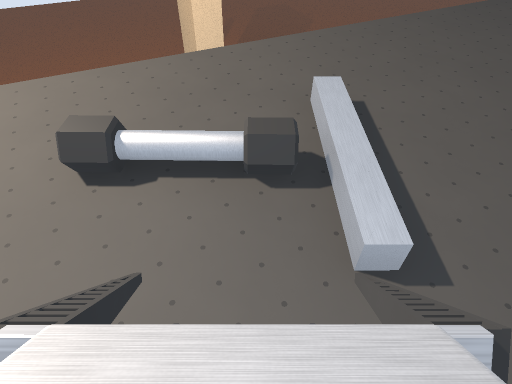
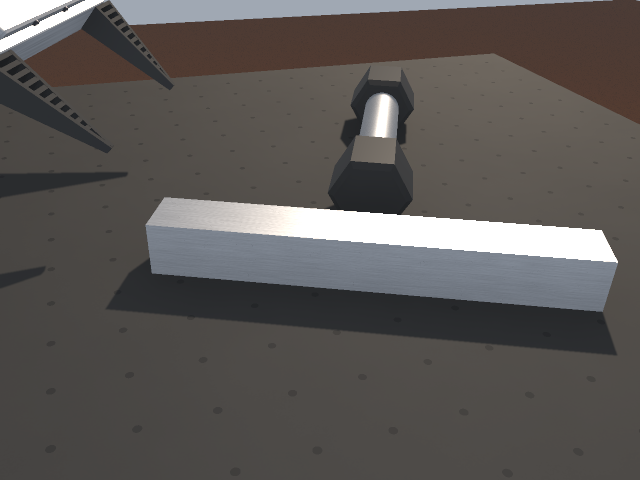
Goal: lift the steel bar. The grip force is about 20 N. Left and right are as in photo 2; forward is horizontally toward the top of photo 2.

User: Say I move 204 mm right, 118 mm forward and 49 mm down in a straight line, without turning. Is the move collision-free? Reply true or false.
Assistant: false
